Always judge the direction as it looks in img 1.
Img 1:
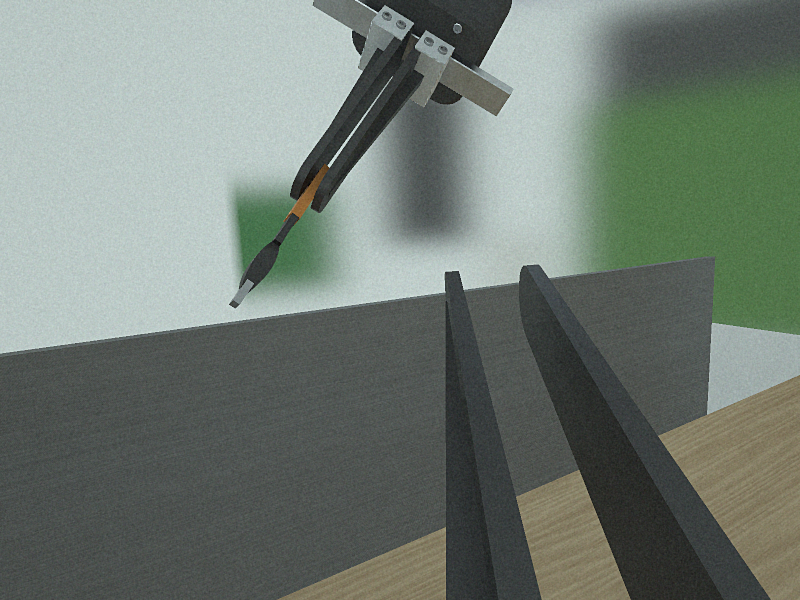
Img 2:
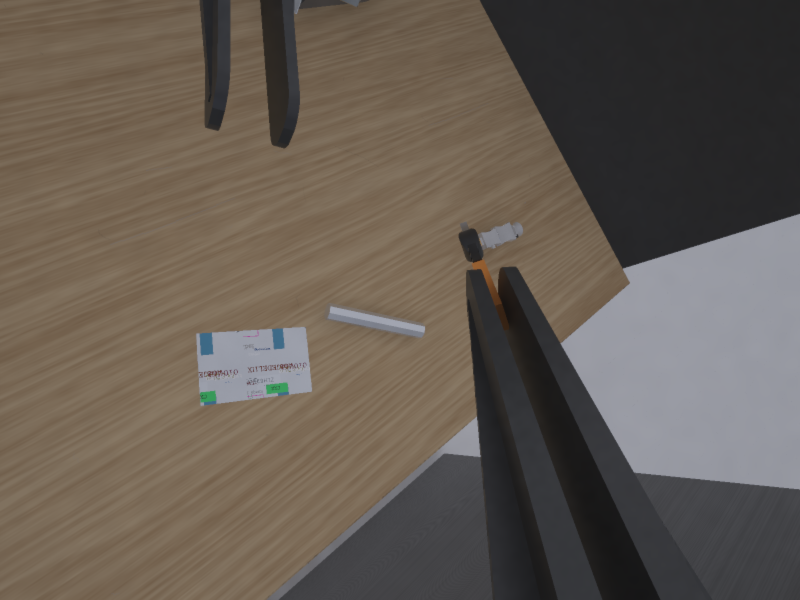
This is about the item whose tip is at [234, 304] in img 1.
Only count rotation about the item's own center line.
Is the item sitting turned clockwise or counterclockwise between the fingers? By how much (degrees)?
15 degrees clockwise
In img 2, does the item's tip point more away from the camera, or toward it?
Away
